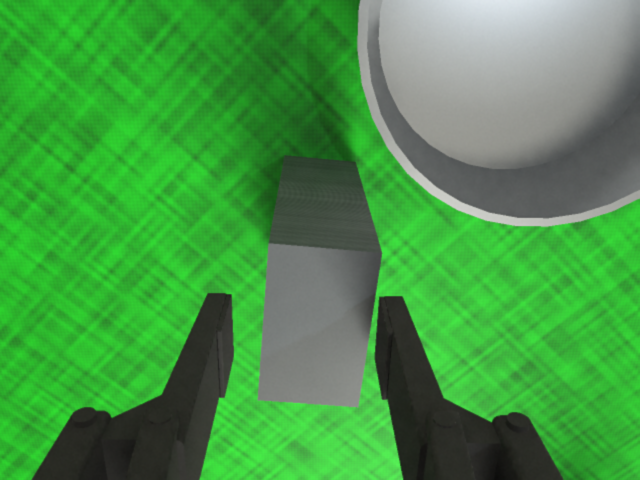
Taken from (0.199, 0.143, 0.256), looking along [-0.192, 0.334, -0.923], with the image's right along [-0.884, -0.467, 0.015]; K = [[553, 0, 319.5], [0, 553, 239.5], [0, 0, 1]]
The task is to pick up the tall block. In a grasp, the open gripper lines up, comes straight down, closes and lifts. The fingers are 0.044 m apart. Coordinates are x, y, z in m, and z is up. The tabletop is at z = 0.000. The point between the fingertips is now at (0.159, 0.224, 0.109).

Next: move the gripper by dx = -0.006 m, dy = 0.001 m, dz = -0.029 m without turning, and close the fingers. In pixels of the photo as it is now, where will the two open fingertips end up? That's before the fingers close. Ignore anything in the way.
(257, 290) and (380, 292)

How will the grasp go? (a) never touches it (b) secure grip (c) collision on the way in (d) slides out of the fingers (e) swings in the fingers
b

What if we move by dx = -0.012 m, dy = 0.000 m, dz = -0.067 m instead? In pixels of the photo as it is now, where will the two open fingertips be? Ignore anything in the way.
(280, 252) and (383, 254)

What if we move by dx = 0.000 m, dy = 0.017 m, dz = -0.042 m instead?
(229, 300) and (343, 302)
